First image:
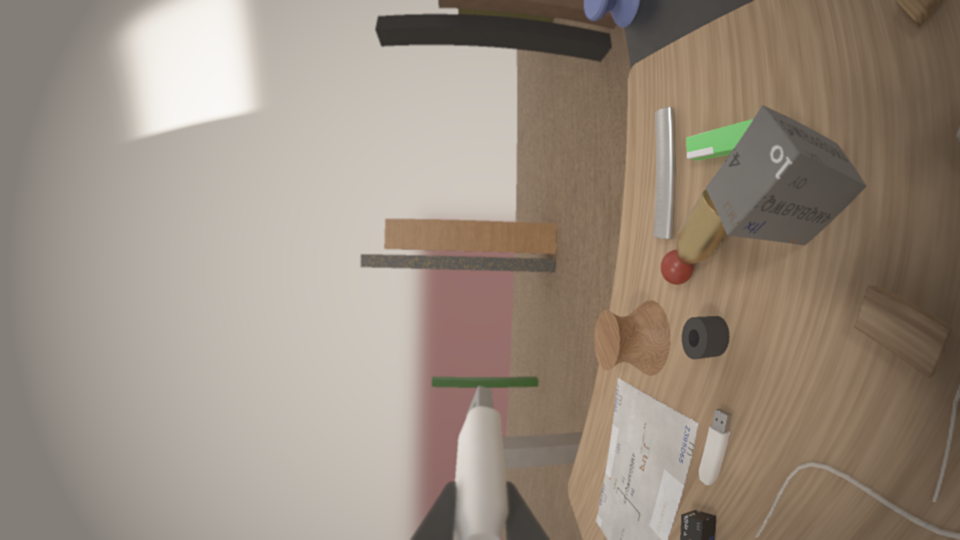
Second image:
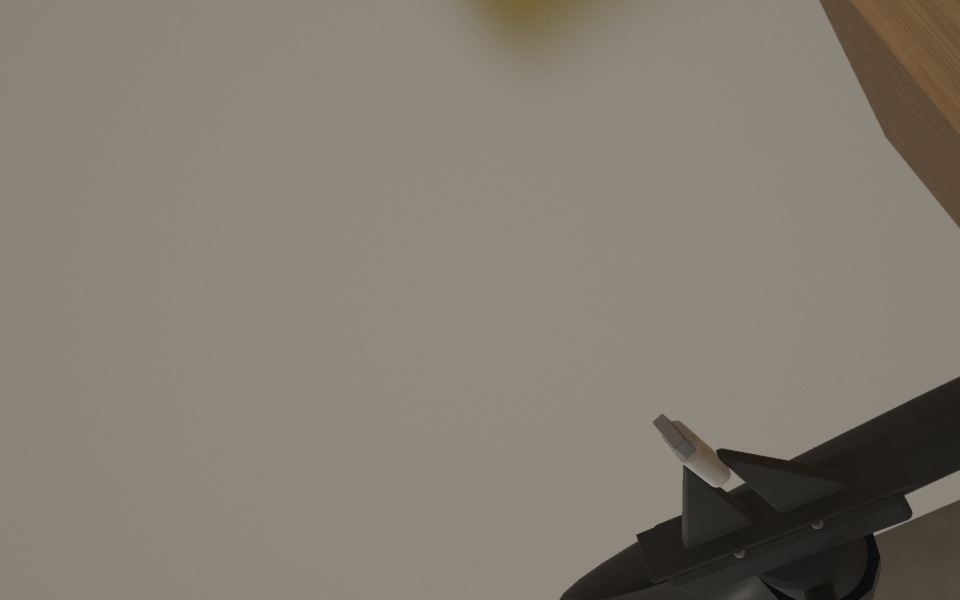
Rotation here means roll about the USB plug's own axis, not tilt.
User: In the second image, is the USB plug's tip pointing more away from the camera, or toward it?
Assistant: toward
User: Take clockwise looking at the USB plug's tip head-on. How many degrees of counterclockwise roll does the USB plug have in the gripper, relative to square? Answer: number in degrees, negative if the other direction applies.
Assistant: +18
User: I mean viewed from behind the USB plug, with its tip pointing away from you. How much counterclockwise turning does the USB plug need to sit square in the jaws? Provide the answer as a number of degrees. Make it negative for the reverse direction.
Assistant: +18
